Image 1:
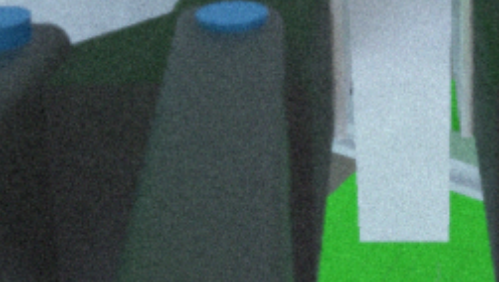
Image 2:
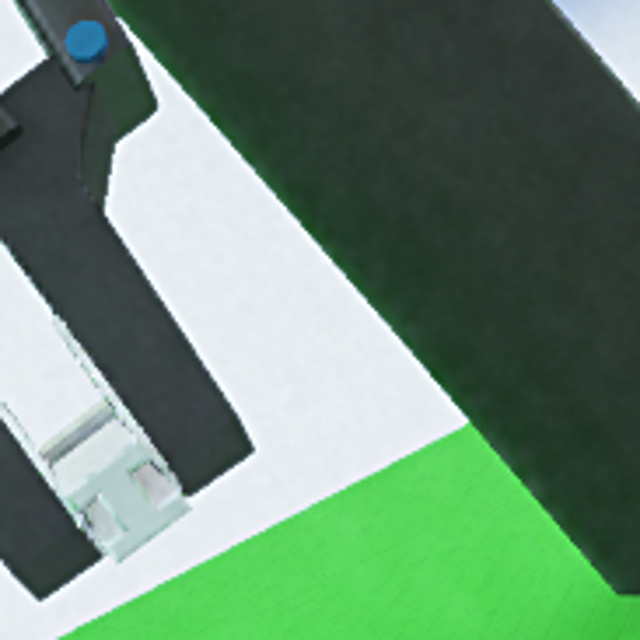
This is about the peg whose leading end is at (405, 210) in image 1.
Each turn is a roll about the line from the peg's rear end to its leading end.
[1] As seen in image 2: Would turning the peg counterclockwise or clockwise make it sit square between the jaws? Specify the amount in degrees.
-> 1.8 degrees clockwise
